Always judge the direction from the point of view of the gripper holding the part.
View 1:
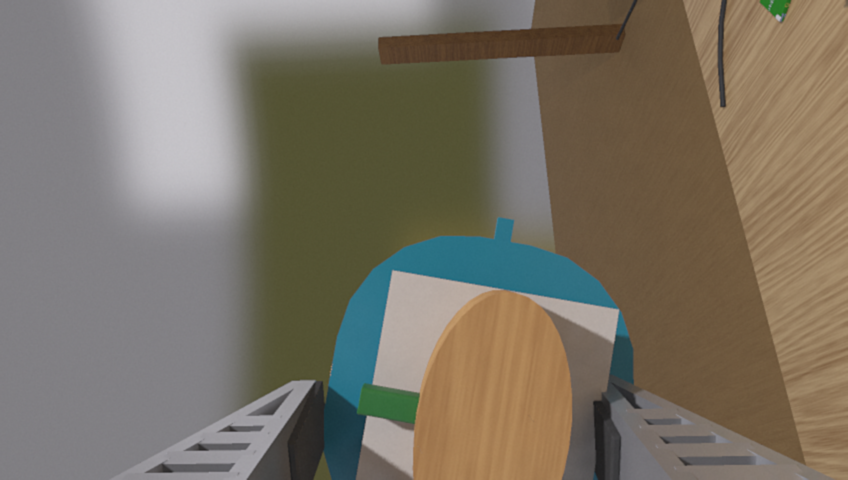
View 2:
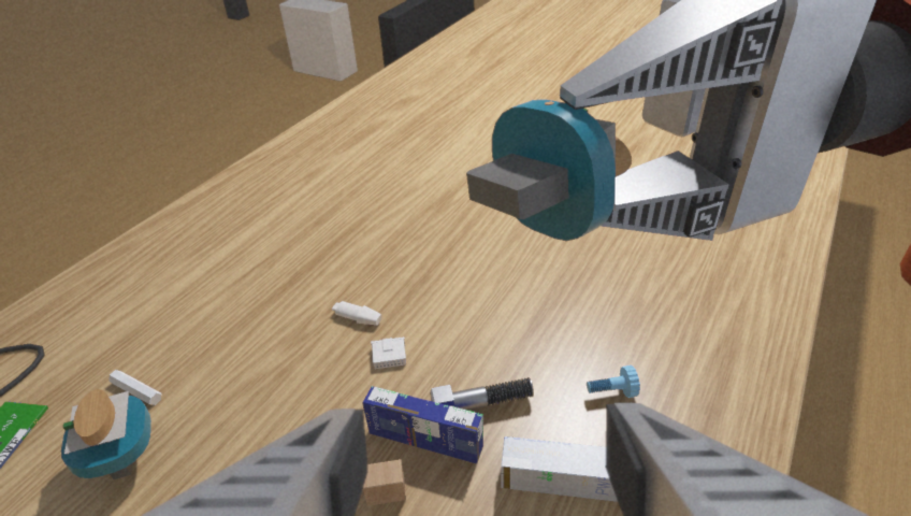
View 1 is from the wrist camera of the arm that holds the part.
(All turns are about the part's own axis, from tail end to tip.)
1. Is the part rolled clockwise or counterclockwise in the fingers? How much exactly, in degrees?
clockwise, 11°
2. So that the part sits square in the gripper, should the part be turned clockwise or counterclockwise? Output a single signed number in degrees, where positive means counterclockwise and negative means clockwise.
11
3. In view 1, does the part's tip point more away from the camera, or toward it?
away
